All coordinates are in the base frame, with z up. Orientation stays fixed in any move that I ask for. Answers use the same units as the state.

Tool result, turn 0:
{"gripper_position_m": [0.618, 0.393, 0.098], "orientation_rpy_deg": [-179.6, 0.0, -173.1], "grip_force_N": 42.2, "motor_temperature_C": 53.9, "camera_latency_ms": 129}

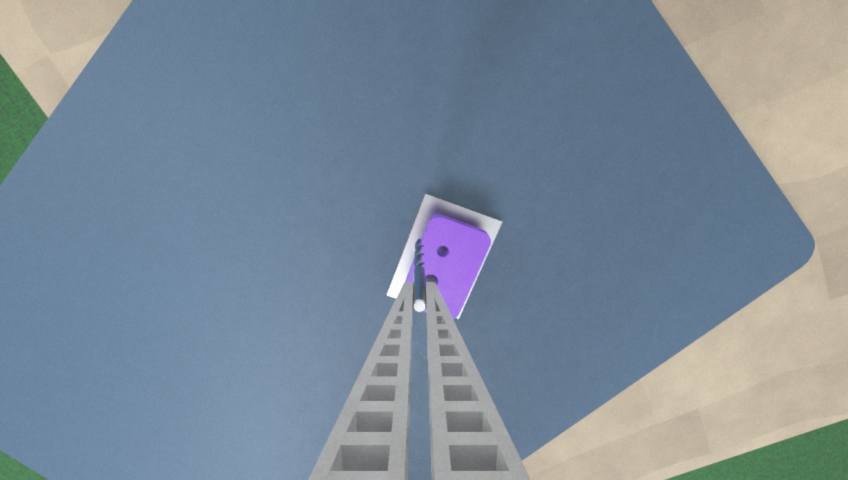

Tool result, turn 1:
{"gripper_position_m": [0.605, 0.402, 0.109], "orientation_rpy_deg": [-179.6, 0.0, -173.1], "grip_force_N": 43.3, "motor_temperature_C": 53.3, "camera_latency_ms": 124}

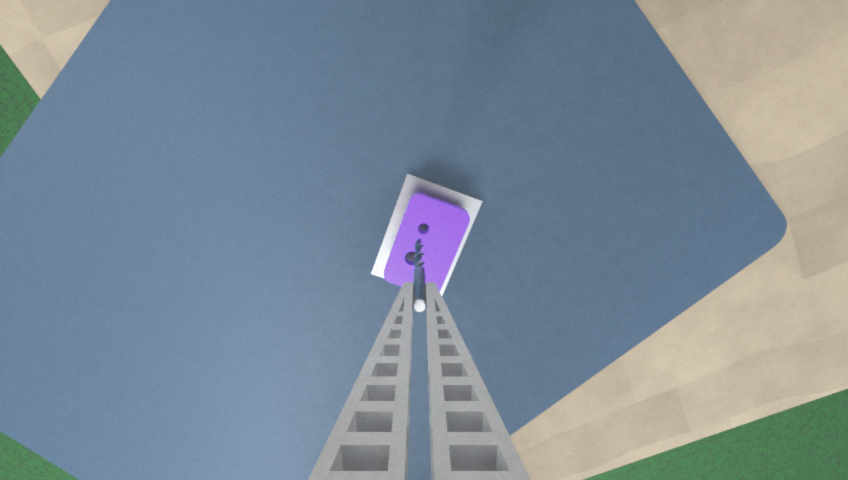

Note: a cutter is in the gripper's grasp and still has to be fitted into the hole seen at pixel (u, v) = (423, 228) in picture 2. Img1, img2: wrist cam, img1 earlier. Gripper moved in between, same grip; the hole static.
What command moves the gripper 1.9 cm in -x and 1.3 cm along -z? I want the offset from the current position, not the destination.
[-0.019, 0.000, -0.013]

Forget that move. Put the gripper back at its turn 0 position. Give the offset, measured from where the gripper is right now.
[0.013, -0.009, -0.011]
